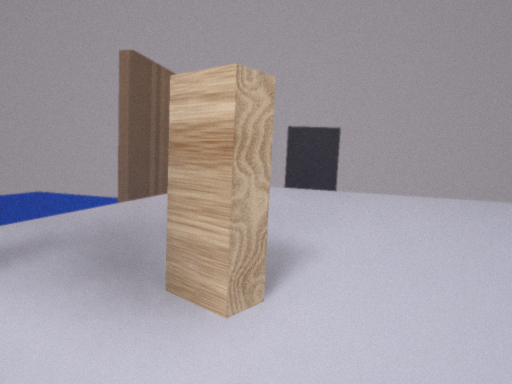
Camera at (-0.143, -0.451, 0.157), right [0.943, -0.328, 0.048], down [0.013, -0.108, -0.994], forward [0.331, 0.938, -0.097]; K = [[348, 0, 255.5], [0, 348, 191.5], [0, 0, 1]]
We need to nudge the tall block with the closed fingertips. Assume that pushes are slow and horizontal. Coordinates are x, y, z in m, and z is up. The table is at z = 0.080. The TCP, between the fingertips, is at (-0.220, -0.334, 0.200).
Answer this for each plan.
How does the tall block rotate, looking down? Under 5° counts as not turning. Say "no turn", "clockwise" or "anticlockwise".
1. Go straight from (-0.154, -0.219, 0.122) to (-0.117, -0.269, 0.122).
anticlockwise
